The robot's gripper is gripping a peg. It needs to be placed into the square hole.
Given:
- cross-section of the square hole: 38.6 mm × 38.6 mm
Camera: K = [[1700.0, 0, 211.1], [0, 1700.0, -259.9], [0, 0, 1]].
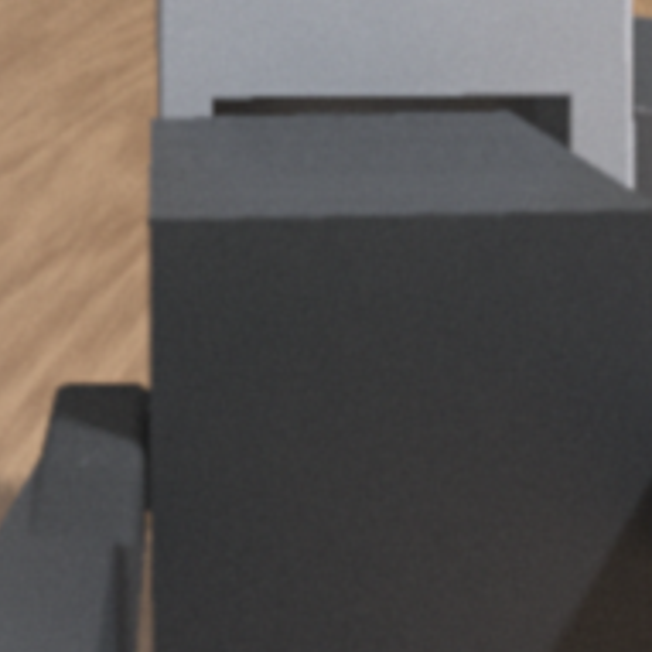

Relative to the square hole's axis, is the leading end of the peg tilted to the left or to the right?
Left

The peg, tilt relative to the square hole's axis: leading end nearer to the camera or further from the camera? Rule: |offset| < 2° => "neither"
Further

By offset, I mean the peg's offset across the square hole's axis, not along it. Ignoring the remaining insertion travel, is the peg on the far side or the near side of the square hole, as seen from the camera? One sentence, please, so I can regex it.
It is on the near side.

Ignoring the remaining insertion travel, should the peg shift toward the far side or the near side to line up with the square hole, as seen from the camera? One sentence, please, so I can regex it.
It should shift toward the far side.
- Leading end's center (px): (333, 298)
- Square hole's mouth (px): (393, 275)
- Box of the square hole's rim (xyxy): [212, 93, 574, 458]
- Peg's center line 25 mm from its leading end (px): (363, 366)
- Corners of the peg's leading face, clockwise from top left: (150, 117), (508, 111), (519, 481), (154, 490)
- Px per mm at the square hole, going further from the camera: 9.4
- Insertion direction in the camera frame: [-0.01, 0.01, 1.00]
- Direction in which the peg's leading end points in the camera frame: [-0.03, 0.09, 1.00]
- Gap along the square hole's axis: 8 mm
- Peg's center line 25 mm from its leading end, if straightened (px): (356, 389)
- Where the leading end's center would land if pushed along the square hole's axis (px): (327, 274)
